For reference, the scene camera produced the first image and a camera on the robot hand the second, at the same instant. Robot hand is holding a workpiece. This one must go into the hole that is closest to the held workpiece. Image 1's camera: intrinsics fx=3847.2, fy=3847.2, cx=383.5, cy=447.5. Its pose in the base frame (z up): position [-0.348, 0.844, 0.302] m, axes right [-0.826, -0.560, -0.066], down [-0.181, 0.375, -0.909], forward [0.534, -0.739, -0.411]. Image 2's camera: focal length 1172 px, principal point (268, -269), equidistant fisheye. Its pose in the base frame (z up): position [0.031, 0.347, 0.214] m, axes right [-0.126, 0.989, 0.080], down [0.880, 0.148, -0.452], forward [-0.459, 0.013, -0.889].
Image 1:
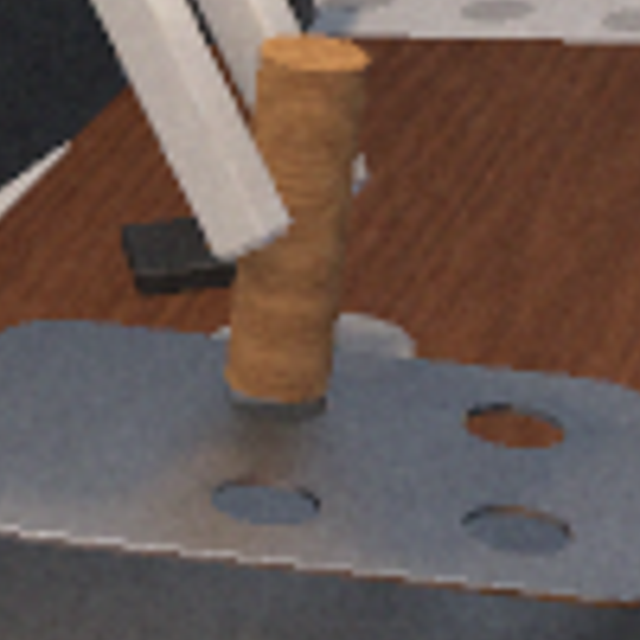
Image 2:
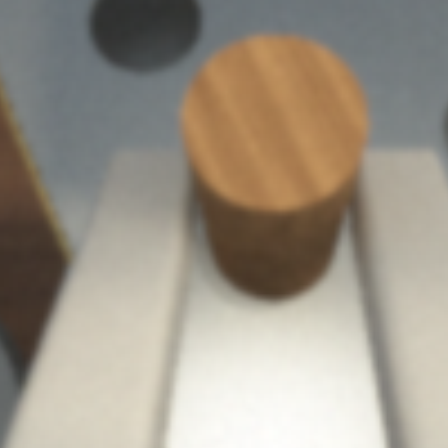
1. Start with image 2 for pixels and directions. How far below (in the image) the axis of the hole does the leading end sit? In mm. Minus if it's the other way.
-0.7
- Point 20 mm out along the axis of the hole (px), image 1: (288, 292)
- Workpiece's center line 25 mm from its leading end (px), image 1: (292, 245)
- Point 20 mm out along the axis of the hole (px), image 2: (258, 222)
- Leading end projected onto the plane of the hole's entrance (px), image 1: (274, 403)

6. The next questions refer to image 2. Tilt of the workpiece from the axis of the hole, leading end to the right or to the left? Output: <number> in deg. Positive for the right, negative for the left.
0

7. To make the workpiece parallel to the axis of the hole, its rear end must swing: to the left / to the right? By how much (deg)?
0°
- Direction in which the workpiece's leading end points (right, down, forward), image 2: [0.00, 0.59, 0.81]
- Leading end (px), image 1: (277, 380)
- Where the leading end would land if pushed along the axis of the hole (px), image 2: (272, 246)
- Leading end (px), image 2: (272, 240)

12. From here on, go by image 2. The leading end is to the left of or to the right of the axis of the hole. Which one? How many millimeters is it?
2.0 mm right
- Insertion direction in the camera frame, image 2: [0.00, 0.59, 0.81]
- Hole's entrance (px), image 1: (276, 399)
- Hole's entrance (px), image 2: (259, 251)
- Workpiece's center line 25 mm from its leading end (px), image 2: (273, 201)
